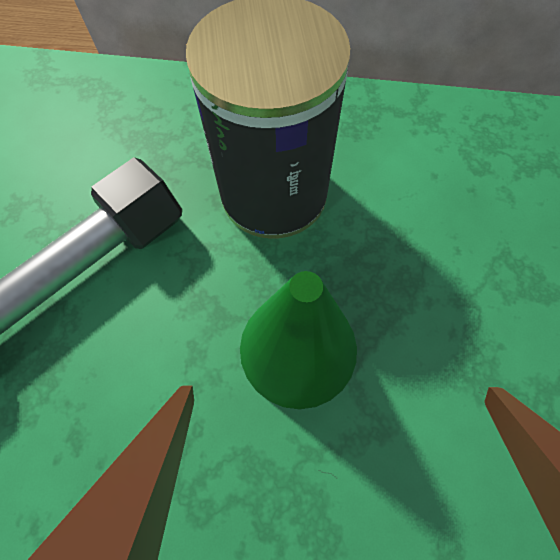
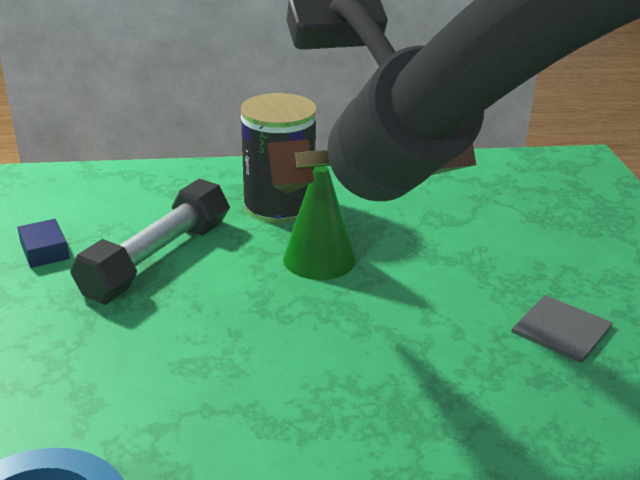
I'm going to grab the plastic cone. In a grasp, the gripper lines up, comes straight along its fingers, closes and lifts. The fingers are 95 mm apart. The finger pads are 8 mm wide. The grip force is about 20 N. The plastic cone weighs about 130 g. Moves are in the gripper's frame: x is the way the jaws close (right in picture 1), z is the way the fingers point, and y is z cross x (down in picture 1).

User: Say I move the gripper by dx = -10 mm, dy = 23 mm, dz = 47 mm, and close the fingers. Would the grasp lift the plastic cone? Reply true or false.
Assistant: false
